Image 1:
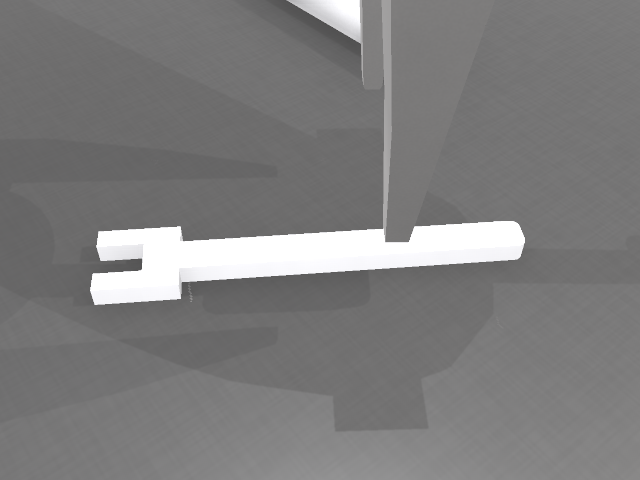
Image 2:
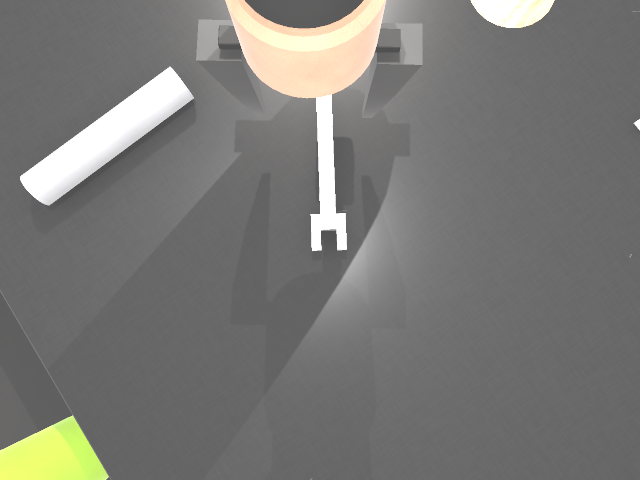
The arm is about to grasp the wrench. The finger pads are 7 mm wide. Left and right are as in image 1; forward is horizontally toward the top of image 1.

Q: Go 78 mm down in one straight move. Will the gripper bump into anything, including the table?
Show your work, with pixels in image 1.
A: Path of the gripper's tip: (382, 152) to (369, 292)
Height above the table: 45 mm to -33 mm
After 45 mm, a finger hits the table at (392, 316).
Answer: Yes.
